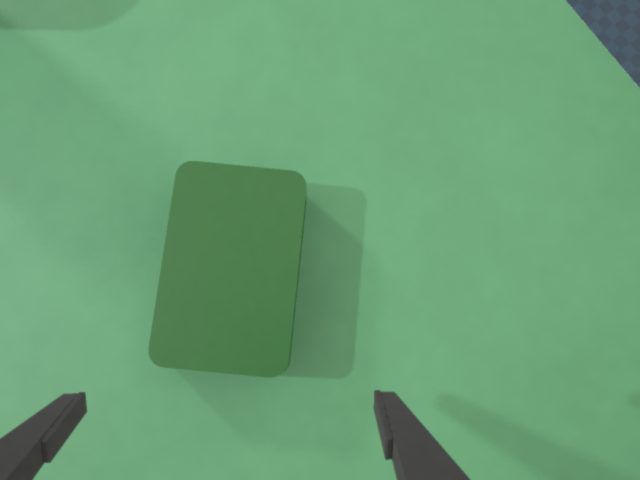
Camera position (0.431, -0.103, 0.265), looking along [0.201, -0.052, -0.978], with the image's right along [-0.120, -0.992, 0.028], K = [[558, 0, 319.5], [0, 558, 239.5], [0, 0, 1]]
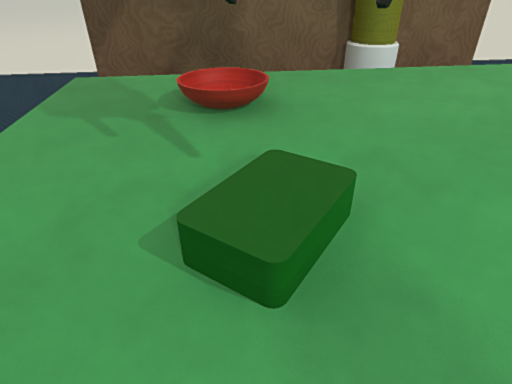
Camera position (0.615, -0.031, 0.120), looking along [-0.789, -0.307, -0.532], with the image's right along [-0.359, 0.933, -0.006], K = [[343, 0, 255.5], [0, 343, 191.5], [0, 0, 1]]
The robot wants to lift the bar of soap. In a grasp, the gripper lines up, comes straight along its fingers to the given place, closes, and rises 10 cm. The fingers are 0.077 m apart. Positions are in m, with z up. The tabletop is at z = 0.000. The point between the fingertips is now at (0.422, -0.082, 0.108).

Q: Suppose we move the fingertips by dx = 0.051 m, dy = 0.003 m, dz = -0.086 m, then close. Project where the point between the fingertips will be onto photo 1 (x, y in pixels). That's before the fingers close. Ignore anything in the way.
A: (239, 267)

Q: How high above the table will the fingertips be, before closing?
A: 0.022 m

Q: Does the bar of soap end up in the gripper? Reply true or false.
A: true
